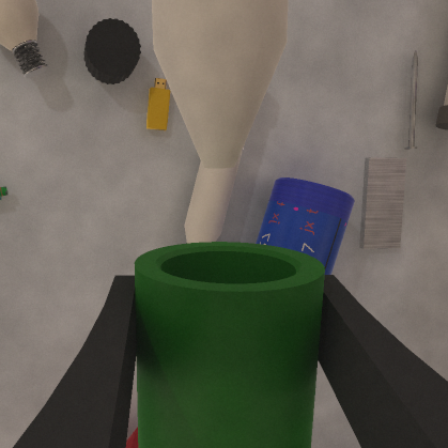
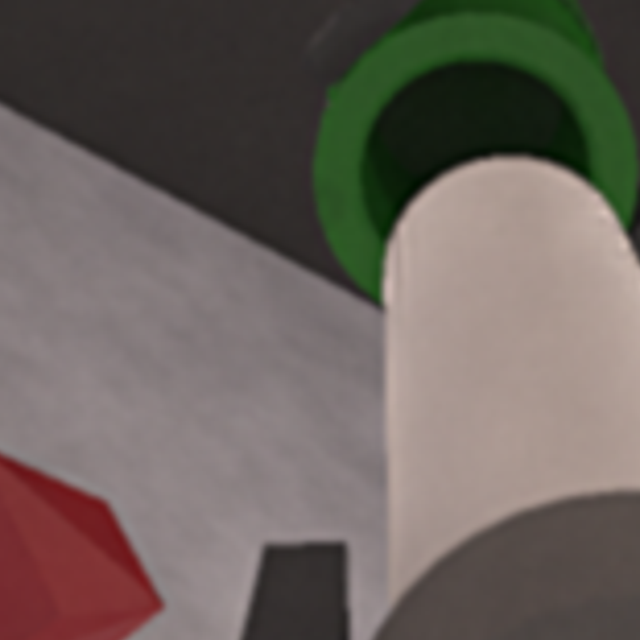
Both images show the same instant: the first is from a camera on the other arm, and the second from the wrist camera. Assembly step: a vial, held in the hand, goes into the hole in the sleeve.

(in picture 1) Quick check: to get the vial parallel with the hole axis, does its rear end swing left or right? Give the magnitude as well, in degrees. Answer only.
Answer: 1° right
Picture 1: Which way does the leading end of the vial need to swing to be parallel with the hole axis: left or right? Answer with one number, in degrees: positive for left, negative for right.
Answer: +1
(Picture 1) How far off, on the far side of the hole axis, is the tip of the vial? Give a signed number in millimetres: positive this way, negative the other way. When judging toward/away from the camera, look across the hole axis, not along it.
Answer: -0.6
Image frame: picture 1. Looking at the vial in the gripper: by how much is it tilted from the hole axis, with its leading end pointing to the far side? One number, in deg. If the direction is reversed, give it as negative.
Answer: +1
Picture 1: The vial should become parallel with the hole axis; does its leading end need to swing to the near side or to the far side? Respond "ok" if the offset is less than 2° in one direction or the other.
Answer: ok
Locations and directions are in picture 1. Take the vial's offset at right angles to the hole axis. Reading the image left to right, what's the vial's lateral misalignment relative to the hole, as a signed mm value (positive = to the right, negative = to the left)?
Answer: -2.3 mm
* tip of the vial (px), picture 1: (219, 166)
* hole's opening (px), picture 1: (227, 262)
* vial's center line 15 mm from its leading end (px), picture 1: (219, 93)
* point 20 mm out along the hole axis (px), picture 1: (229, 172)
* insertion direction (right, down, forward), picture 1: [0.00, 0.97, 0.25]
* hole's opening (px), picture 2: (475, 178)
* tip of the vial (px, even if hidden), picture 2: (494, 227)
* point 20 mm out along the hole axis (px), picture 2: (479, 212)
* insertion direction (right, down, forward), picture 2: [0.01, -0.35, 0.94]
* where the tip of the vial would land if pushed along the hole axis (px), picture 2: (489, 189)
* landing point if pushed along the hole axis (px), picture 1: (217, 262)
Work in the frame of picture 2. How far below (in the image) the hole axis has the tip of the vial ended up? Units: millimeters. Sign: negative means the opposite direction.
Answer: +1.5
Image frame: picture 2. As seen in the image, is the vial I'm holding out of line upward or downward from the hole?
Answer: downward
